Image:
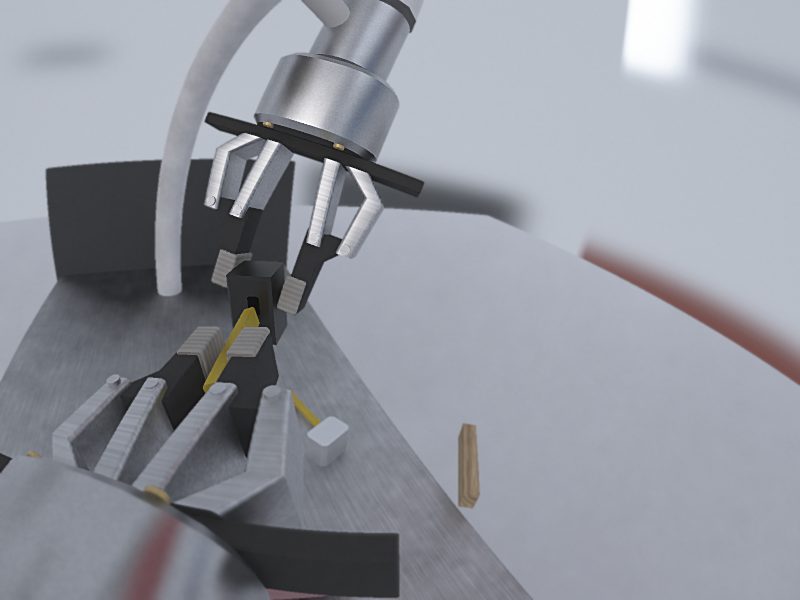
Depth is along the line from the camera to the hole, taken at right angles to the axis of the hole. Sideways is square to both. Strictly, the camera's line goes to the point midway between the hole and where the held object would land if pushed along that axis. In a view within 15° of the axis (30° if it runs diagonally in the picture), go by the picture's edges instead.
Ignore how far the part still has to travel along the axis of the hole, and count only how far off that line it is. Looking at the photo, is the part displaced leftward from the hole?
No
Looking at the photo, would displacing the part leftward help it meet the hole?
Yes
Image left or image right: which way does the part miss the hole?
Image right
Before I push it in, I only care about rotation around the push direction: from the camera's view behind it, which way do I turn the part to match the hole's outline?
Clockwise
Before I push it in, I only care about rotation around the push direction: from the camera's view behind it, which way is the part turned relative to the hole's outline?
Counterclockwise
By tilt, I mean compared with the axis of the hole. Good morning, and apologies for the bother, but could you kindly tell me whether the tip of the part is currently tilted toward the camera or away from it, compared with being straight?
Away
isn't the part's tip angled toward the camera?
no
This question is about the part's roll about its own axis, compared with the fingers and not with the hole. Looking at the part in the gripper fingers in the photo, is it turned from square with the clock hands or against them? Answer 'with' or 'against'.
against
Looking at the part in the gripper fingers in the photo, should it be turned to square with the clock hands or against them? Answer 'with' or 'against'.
with
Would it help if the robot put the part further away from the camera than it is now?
No
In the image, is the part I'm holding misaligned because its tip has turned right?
No
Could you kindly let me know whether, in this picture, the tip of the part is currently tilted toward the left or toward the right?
The tip is tilted toward the left.
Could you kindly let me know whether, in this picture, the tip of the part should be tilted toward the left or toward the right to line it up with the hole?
The tip should be tilted toward the right.
